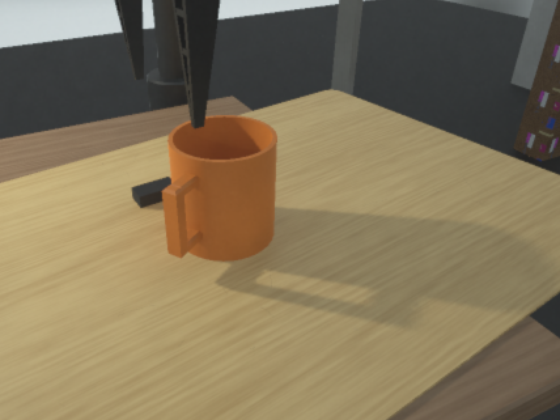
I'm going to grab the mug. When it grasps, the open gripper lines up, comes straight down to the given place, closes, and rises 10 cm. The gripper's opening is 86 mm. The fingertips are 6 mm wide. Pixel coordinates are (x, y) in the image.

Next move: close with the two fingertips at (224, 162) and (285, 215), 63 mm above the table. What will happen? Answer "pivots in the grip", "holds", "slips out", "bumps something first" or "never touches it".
holds
